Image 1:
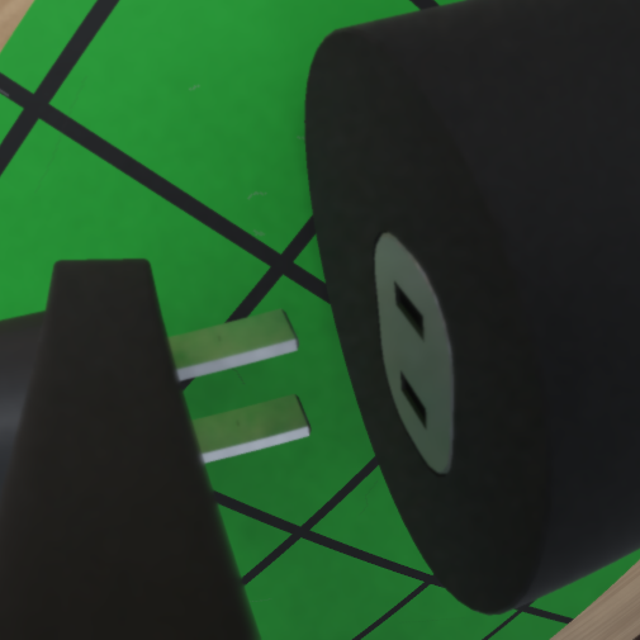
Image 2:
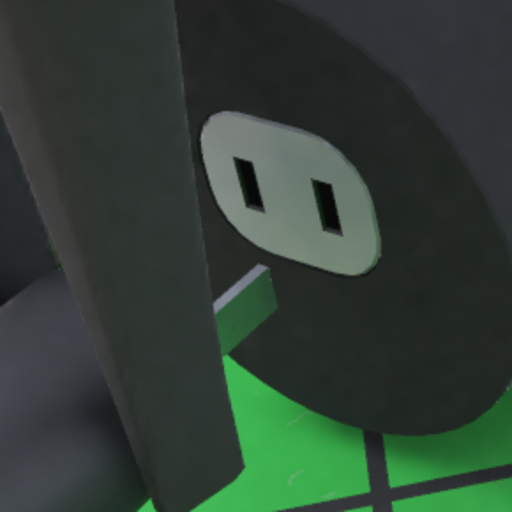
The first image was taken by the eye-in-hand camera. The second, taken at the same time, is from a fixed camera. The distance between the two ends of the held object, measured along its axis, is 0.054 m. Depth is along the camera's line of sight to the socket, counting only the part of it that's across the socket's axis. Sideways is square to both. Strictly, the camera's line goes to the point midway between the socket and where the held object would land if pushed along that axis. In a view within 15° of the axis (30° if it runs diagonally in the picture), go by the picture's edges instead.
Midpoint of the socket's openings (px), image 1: (411, 356)
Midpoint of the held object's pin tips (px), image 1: (299, 372)
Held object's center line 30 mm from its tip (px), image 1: (42, 432)
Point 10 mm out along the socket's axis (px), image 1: (327, 382)
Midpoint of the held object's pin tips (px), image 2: (230, 270)
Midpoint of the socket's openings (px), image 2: (287, 196)
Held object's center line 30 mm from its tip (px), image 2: (53, 421)
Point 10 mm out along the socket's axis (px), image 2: (236, 238)
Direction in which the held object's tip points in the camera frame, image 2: [0.48, -0.56, 0.67]
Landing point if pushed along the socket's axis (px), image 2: (293, 216)
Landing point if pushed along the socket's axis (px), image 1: (400, 342)
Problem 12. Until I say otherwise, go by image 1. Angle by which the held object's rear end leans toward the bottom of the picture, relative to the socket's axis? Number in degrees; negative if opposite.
0.0
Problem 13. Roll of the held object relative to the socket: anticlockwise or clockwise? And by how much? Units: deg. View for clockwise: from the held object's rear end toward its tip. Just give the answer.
Clockwise, 1.0 degrees
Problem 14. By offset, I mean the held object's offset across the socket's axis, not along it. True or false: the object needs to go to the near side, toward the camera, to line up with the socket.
True
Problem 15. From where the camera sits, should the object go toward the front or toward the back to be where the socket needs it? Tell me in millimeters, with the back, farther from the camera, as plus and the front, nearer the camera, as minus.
-3 mm
